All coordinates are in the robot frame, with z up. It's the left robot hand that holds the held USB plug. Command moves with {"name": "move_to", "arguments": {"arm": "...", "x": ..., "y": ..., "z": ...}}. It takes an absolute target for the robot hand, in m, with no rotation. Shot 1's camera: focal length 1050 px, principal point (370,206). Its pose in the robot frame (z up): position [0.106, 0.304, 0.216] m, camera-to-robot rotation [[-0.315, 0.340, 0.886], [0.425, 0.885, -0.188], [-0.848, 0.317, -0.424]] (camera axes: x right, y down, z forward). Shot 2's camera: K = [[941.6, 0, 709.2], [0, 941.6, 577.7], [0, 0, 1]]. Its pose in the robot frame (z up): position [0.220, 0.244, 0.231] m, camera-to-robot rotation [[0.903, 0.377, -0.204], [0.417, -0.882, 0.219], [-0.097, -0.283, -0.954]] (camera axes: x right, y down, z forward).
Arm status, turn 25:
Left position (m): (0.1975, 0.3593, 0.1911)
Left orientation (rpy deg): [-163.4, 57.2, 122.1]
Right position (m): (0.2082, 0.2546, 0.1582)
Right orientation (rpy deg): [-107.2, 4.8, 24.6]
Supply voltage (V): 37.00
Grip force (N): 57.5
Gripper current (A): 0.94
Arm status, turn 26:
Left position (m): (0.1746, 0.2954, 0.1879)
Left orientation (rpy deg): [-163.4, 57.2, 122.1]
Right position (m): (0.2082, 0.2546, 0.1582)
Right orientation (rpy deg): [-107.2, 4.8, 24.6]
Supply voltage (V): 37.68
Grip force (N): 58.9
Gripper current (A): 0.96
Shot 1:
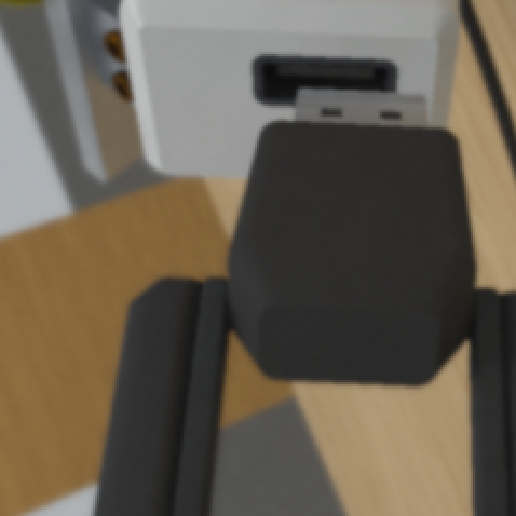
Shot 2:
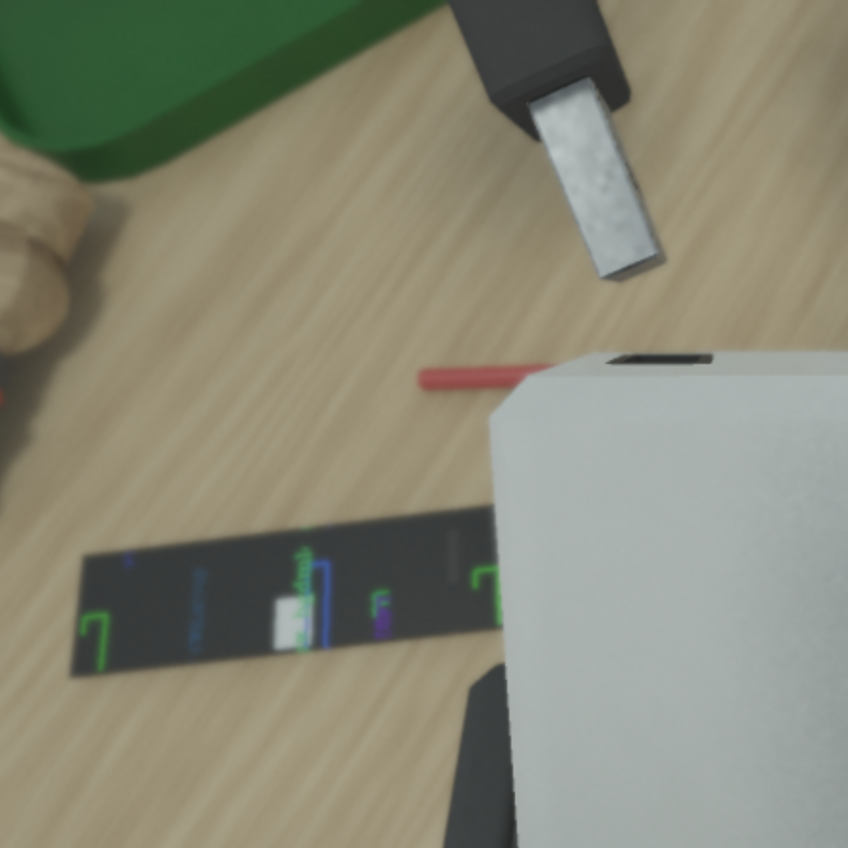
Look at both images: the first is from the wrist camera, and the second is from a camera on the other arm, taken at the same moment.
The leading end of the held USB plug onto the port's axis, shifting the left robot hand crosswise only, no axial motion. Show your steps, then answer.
Now at (0.1746, 0.2954, 0.1879)
Move by (0.0030, -0.0009, 0.0030)
x: 0.1746 + 0.0030 = 0.1776
y: 0.2954 - 0.0009 = 0.2945
z: 0.1879 + 0.0030 = 0.1909
So: {"name": "move_to", "arguments": {"arm": "left", "x": 0.1776, "y": 0.2945, "z": 0.1909}}
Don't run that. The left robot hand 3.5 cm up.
{"name": "move_to", "arguments": {"arm": "left", "x": 0.1746, "y": 0.2954, "z": 0.2229}}
